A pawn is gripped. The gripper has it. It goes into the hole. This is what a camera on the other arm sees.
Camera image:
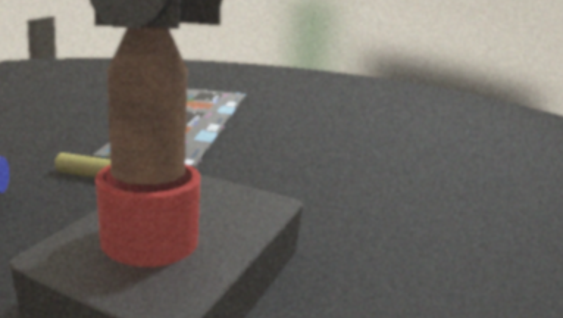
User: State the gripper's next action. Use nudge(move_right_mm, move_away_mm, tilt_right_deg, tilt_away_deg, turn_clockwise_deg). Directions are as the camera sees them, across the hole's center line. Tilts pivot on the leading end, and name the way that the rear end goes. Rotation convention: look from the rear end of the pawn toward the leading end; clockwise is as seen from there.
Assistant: nudge(0.0, 0.0, 0, 0, 0)
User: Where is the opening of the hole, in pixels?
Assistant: (147, 174)
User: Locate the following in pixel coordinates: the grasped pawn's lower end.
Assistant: (147, 171)
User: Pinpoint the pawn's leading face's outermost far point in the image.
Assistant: (147, 159)
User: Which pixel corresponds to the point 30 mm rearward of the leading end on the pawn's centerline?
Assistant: (147, 60)
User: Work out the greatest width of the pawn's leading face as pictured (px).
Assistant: 71 px
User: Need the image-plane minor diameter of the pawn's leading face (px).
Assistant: 26 px
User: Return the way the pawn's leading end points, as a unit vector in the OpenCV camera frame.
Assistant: [-0.03, 0.87, 0.50]
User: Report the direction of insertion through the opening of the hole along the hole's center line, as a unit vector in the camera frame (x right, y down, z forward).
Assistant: [-0.03, 0.87, 0.50]
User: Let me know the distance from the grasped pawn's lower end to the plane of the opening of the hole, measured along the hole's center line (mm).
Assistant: 1 mm
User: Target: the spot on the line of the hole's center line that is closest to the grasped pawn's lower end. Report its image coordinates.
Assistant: (147, 171)
